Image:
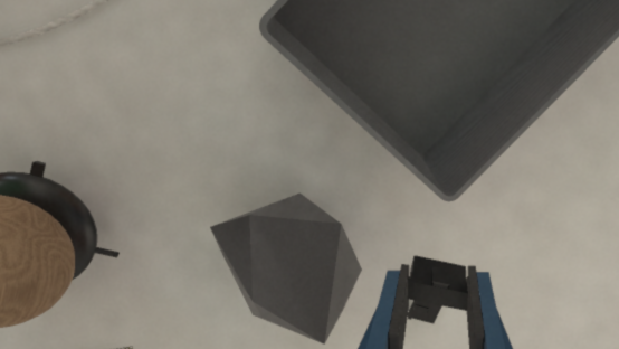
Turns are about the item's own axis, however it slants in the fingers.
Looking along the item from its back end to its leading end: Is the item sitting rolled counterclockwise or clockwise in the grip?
Clockwise
